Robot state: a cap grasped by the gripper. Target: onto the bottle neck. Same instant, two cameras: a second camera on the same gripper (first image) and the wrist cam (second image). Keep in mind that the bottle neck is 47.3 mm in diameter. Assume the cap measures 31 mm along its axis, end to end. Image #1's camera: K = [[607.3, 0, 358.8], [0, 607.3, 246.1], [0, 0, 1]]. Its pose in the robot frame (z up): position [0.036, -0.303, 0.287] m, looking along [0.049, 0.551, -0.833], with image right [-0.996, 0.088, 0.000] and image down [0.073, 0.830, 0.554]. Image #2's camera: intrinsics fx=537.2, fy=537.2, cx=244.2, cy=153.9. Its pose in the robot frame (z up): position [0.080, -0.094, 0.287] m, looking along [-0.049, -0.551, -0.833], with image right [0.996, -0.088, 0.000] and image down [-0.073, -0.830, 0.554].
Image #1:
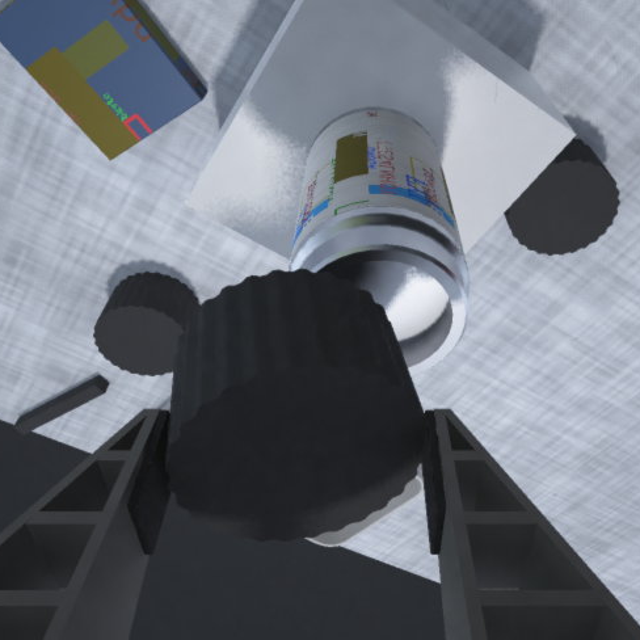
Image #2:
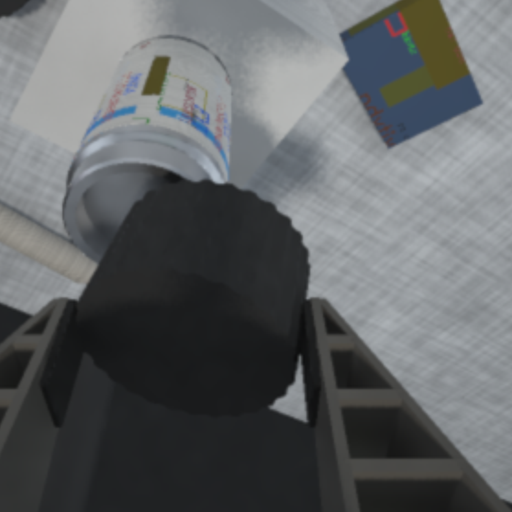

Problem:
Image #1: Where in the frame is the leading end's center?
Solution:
(288, 358)
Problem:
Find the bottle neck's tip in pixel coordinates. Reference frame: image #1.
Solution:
(379, 320)
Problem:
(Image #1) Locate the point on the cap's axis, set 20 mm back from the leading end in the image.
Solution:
(296, 420)
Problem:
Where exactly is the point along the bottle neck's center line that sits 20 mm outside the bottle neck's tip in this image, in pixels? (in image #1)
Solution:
(382, 375)
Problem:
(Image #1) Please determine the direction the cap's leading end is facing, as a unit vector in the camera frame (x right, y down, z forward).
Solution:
[-0.19, -0.53, 0.82]
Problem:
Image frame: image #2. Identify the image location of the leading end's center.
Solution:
(214, 256)
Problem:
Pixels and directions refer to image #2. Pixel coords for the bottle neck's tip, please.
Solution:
(140, 224)
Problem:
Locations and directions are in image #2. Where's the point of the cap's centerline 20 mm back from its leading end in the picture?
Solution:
(195, 312)
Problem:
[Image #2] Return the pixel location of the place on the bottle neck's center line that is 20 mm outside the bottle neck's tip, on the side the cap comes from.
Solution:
(128, 273)
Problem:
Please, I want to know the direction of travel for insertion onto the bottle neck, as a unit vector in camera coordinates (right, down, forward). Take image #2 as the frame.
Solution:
[0.00, -0.55, 0.83]
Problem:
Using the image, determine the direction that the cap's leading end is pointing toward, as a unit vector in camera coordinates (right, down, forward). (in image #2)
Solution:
[0.19, -0.55, 0.81]
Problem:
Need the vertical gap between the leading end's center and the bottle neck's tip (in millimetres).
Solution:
13.9
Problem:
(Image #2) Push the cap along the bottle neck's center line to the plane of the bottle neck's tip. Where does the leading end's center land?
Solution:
(216, 223)
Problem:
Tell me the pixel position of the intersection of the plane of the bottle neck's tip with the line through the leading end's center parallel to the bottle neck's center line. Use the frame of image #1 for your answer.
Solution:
(293, 321)
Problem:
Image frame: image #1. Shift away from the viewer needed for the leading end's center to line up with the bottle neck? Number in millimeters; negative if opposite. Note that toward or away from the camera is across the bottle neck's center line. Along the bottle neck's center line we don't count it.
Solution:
-1.7
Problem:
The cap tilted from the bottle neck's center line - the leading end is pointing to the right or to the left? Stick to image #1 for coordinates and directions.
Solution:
left
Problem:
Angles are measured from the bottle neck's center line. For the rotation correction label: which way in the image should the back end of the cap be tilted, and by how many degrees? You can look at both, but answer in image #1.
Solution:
Left, 11°
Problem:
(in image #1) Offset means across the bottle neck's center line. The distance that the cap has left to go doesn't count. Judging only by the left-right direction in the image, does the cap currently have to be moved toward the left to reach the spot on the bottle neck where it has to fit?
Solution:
No
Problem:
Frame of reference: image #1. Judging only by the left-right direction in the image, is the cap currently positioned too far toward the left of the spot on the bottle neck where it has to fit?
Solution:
Yes
